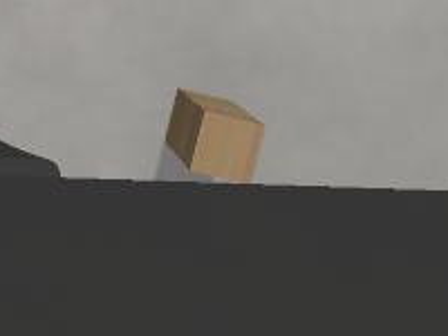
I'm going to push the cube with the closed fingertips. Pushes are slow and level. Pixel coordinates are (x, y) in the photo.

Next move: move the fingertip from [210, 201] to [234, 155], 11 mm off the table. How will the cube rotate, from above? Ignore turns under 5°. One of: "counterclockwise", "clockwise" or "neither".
counterclockwise
